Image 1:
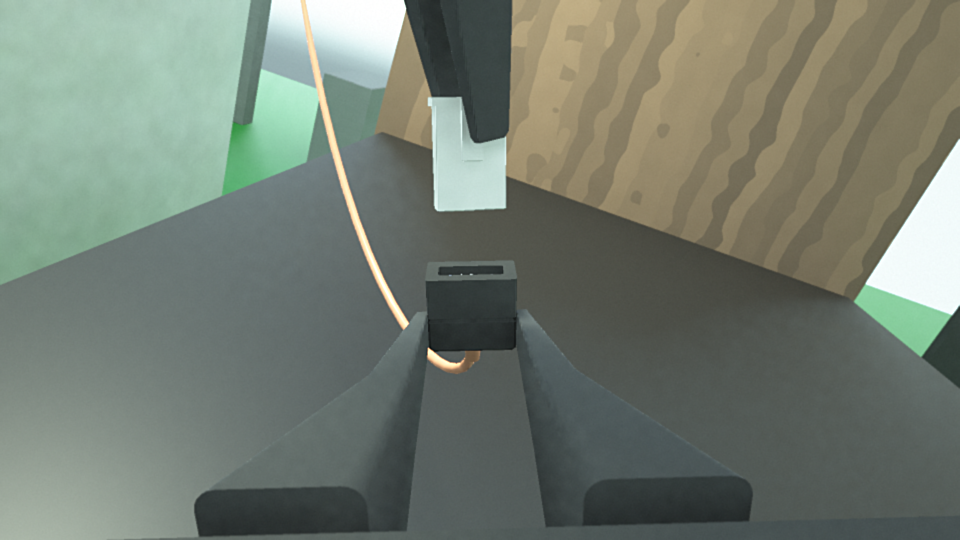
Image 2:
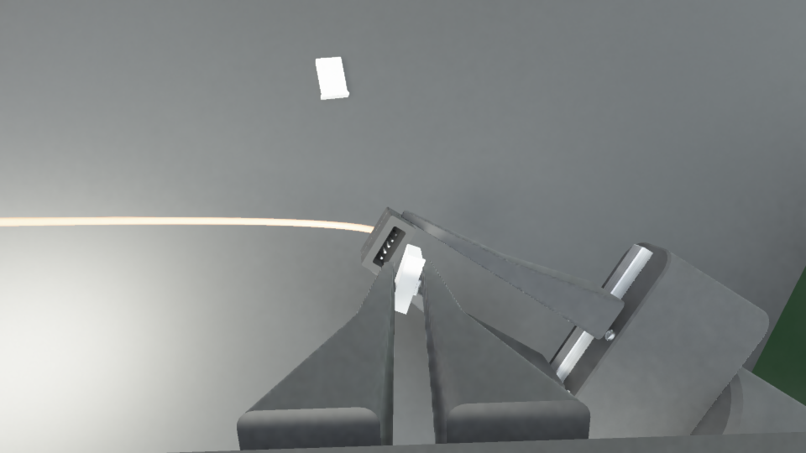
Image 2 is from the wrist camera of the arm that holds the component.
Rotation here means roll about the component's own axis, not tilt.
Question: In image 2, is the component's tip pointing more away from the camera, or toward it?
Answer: Away
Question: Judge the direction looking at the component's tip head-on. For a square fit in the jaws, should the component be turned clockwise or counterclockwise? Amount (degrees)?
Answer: Clockwise, 21°
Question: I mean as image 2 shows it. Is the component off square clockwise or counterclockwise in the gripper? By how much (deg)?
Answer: Clockwise, 21°
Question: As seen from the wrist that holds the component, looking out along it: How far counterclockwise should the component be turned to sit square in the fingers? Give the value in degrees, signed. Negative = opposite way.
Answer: 21
